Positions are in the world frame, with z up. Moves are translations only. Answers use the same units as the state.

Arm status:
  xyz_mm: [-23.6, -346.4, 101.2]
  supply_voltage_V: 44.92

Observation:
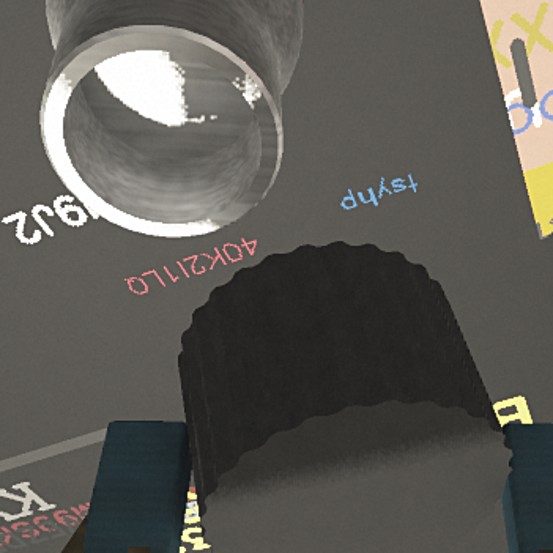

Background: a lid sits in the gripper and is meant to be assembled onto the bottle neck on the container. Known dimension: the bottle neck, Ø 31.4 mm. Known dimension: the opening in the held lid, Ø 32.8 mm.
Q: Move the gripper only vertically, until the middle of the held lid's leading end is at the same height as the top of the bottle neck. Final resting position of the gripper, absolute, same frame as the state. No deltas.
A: [-23.6, -346.4, 81.1]

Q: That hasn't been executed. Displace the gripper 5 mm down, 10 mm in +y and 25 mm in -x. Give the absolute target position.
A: [-48.6, -336.4, 96.2]
